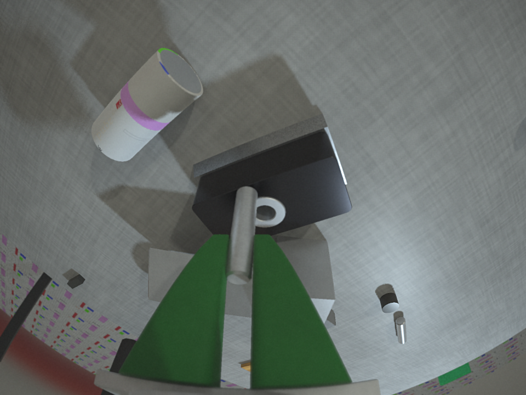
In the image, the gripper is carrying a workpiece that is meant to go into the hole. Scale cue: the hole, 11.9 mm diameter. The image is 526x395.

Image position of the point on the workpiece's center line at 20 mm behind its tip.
(243, 222)
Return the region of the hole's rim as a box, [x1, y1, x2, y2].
[253, 205, 275, 221]
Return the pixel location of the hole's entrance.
(264, 213)
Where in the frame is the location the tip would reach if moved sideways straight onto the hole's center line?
(264, 214)
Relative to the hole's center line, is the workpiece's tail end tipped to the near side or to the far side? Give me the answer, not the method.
far side
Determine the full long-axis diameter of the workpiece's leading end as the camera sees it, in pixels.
17
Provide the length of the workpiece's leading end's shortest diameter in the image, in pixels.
12
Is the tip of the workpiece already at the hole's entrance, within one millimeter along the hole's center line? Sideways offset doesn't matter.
yes
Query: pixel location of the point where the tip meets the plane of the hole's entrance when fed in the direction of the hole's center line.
(247, 192)
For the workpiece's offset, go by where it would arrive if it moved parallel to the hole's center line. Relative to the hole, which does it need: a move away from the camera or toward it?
away
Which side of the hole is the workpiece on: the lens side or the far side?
the lens side
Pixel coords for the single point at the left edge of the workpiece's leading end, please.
(238, 192)
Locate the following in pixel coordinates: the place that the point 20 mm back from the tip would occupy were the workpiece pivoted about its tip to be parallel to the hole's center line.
(245, 221)
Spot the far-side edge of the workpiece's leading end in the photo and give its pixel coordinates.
(247, 199)
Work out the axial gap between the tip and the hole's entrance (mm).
0.4
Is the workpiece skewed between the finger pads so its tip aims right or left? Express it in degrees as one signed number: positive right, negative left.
2
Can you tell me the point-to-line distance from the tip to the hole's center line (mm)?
17.7
